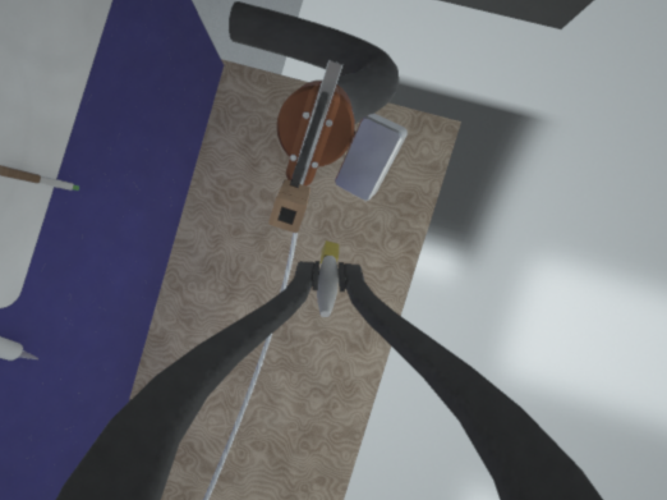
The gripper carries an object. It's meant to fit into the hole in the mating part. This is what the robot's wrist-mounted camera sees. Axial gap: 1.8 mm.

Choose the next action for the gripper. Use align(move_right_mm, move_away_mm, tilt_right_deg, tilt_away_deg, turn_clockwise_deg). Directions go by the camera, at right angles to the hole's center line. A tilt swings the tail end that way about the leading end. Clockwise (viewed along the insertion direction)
align(-20.7, -9.9, -2, -17, 1)
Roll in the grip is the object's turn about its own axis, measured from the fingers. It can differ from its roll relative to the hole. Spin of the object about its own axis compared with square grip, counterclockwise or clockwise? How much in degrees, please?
Clockwise, 15 deg
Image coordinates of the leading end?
(330, 246)
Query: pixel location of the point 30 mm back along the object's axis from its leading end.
(326, 304)
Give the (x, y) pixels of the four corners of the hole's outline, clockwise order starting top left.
(281, 206), (297, 211), (292, 225), (277, 220)
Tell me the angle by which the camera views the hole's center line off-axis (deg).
26 deg
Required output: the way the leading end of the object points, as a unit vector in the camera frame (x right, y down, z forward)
[0.14, -0.74, 0.66]
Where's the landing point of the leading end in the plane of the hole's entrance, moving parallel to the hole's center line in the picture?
(330, 244)
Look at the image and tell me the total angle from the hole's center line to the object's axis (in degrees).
17 deg
